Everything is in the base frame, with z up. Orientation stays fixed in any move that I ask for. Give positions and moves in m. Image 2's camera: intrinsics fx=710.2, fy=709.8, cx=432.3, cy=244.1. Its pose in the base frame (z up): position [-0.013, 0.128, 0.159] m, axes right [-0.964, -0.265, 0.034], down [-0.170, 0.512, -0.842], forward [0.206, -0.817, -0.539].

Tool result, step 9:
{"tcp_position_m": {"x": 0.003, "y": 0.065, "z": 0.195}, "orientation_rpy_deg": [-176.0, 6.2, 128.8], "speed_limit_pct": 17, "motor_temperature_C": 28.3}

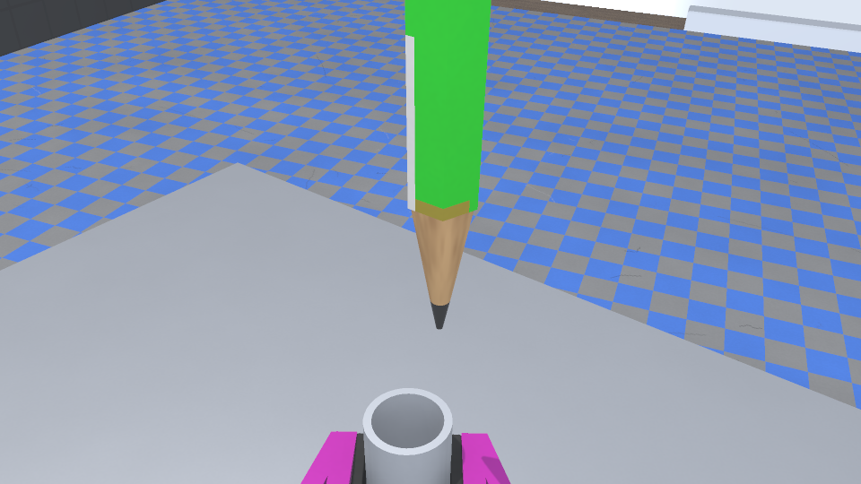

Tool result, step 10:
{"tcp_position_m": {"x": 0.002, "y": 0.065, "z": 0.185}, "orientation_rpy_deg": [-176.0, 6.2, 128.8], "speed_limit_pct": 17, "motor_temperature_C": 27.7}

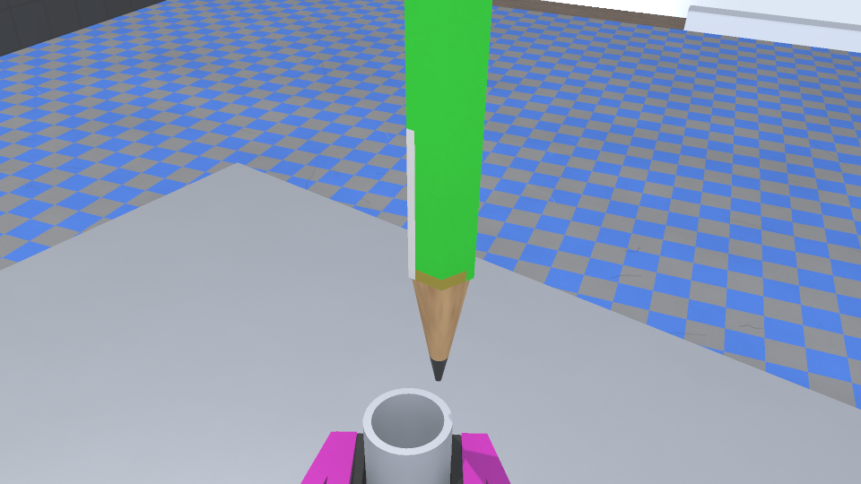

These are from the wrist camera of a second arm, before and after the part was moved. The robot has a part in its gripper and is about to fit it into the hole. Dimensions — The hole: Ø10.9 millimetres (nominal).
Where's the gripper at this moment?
{"x": 0.002, "y": 0.065, "z": 0.185}
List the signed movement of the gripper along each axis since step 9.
{"x": -0.001, "y": 0.000, "z": -0.010}
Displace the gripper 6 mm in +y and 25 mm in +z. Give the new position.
{"x": 0.002, "y": 0.071, "z": 0.210}
